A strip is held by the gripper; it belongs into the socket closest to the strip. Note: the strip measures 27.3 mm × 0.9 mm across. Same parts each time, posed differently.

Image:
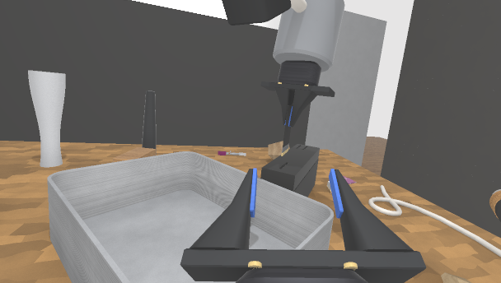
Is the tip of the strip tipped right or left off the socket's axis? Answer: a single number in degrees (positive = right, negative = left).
0
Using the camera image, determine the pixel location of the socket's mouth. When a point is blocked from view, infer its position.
(283, 165)
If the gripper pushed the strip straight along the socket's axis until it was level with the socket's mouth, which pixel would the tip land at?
(283, 166)

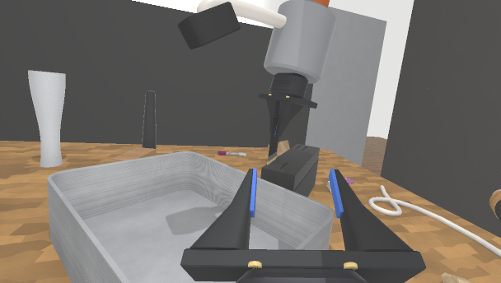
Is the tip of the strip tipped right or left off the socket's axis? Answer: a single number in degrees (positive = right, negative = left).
-1
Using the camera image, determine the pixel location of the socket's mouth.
(283, 165)
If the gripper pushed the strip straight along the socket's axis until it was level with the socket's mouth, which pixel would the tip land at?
(271, 162)

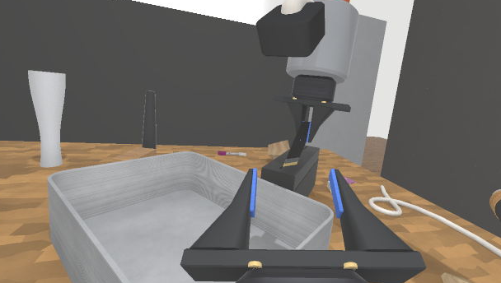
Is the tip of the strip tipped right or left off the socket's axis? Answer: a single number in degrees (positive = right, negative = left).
-15
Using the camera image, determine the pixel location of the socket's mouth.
(283, 165)
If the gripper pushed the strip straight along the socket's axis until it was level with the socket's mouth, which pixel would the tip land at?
(289, 166)

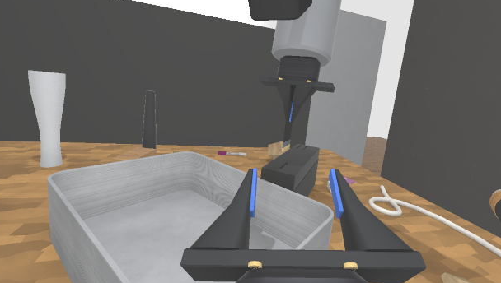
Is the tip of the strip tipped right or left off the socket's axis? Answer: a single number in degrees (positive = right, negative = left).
0
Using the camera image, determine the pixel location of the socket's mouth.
(283, 165)
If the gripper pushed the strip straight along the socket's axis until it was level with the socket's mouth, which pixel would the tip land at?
(283, 165)

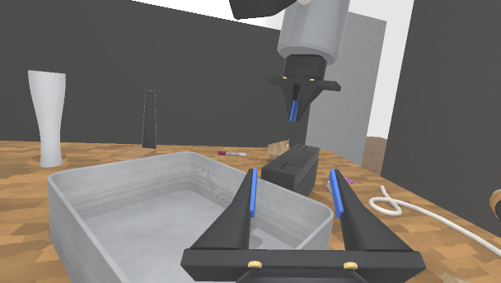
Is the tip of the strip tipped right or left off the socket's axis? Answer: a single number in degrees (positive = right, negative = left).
-6
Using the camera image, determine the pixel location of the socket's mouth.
(283, 165)
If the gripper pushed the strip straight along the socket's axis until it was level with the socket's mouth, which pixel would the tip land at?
(284, 169)
